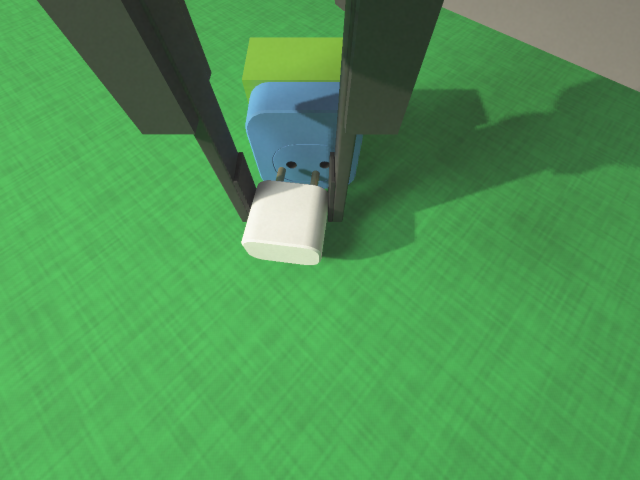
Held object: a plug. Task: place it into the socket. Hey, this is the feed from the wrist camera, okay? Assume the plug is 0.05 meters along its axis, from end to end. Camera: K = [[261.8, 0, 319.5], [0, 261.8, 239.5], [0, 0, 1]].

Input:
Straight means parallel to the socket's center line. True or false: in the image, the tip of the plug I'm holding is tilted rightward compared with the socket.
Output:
True

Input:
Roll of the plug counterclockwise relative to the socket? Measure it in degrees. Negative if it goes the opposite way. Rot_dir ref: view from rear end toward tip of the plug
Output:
0.0

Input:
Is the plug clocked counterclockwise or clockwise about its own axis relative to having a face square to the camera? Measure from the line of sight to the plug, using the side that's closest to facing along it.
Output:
counterclockwise

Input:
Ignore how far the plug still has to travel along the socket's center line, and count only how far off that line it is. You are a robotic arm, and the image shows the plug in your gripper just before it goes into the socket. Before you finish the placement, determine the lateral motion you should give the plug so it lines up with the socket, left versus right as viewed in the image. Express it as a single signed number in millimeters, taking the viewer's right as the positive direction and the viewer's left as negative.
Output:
+5 mm

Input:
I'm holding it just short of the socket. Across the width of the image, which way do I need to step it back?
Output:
To the right.

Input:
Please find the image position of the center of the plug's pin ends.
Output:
[299, 170]

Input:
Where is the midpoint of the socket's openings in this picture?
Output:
[308, 164]

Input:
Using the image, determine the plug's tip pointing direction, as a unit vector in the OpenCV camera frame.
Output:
[0.13, -0.90, 0.41]

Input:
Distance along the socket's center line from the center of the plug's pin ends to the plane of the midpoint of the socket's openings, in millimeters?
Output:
5 mm

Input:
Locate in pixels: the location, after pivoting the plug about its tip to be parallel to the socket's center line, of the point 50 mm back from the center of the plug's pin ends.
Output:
[295, 254]

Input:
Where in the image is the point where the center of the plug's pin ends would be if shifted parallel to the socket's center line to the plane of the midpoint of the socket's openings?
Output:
[299, 163]
